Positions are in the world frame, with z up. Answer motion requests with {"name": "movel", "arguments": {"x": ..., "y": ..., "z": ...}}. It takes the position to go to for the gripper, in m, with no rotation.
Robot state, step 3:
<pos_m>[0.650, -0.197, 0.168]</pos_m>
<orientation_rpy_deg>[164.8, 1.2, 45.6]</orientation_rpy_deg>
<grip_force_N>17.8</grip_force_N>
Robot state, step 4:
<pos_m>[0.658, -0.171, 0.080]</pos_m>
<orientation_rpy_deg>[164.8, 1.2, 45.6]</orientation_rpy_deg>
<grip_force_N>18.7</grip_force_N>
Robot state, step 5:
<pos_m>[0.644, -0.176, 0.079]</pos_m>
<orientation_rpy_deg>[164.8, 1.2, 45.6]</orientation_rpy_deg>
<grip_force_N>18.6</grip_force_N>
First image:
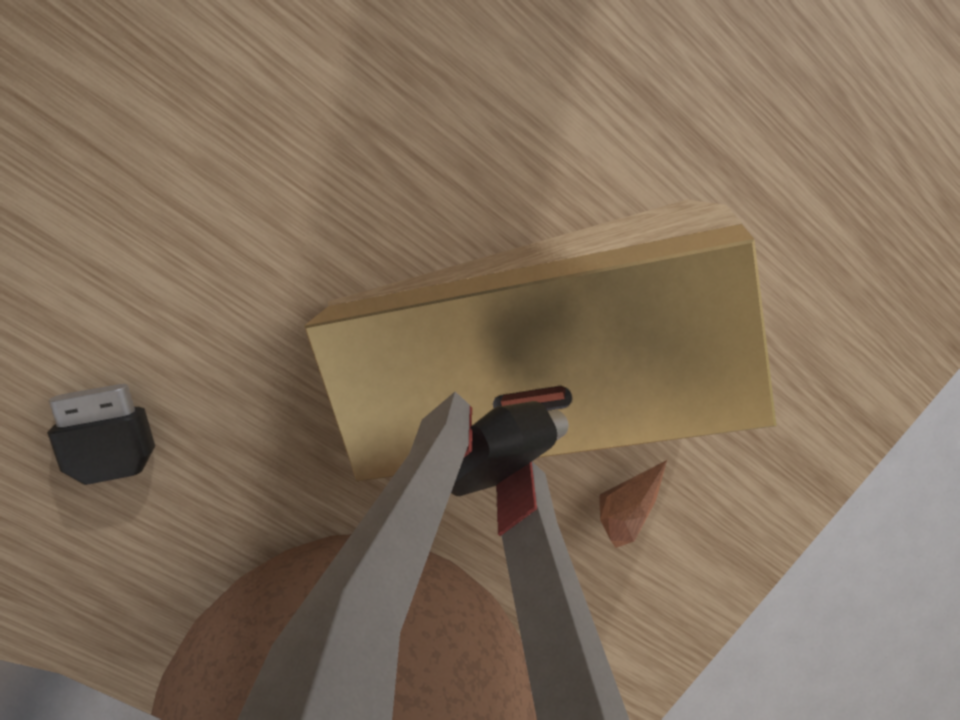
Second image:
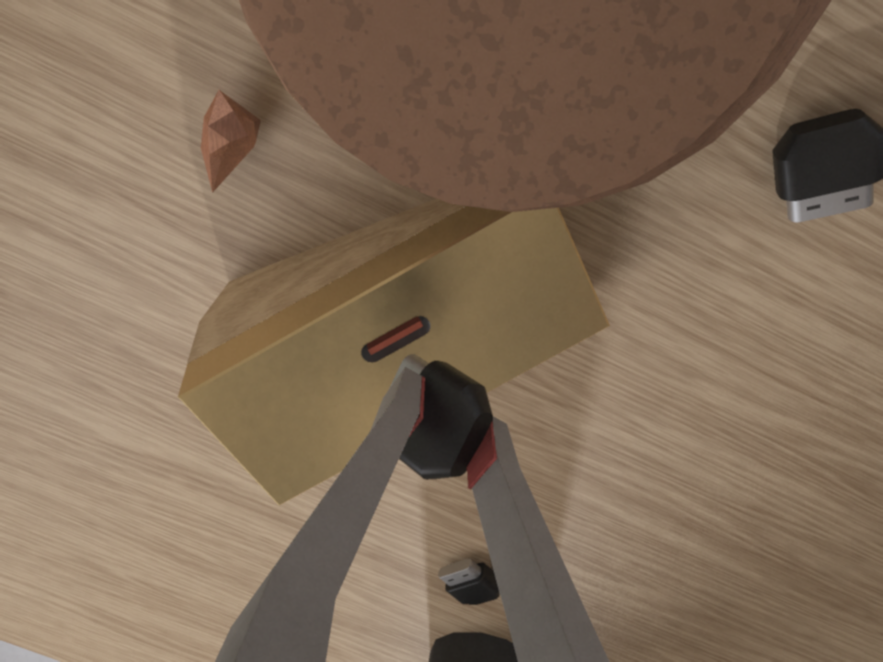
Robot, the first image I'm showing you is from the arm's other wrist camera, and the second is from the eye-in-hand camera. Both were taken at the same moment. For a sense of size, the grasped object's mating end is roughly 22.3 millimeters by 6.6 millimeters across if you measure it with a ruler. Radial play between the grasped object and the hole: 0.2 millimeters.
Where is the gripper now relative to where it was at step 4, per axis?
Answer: [-0.014, -0.005, -0.001]
